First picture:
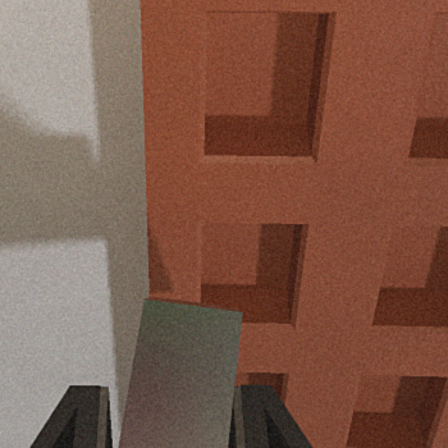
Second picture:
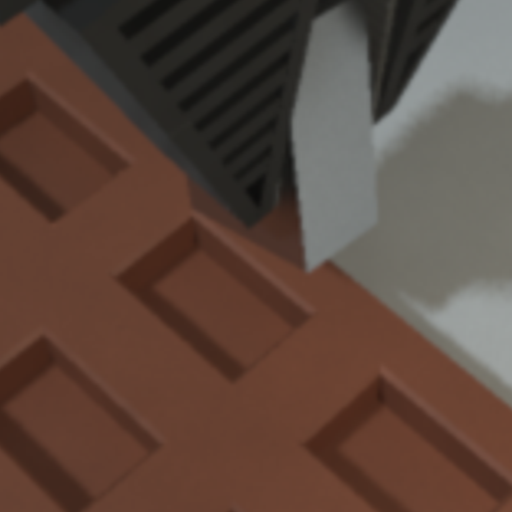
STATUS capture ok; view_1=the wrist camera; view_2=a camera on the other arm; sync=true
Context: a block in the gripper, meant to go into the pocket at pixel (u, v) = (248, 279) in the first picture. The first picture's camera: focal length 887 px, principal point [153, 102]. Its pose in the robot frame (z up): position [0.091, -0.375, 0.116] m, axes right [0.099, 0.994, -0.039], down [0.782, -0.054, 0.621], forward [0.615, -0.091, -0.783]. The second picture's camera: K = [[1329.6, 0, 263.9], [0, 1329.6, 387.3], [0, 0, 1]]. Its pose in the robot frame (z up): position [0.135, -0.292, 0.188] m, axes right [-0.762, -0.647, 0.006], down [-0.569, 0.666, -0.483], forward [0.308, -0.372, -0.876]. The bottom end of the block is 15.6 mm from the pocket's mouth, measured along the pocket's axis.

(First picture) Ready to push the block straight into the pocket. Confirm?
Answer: Not yet. Tilt the block's tail end 8° right and 17° toward the camera, pivoting on its leading end. Shift the block 9 mm right and 6 mm away from the camera. Then push it straight in.
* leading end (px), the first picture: [194, 329]
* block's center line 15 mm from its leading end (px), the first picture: [181, 424]
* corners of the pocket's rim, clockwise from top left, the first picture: [202, 226], [303, 227], [290, 327], [200, 325]
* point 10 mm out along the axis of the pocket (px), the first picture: [251, 325]
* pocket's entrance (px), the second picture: [211, 292]
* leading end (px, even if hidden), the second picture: [283, 220]
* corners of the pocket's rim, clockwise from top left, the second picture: [115, 273], [192, 212], [310, 311], [232, 377]
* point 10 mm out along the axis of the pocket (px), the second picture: [210, 256]
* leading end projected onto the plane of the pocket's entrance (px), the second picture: [281, 279]
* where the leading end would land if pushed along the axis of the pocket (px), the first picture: [194, 255]

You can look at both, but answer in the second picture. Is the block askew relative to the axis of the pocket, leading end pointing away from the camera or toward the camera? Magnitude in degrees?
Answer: toward, 17°

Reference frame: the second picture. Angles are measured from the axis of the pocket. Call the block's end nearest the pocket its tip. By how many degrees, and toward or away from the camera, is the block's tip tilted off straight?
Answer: 17 degrees, toward the camera.
